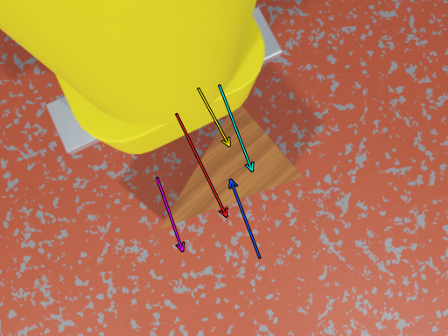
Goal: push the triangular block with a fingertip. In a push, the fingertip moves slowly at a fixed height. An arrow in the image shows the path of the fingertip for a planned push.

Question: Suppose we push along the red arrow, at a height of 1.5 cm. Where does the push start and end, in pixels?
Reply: From (176, 114) to (226, 216)

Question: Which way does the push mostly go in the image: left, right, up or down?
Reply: down

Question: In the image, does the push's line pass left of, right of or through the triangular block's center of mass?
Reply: Left of it

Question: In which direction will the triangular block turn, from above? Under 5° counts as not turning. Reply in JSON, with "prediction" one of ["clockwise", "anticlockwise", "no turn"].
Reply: {"prediction": "anticlockwise"}
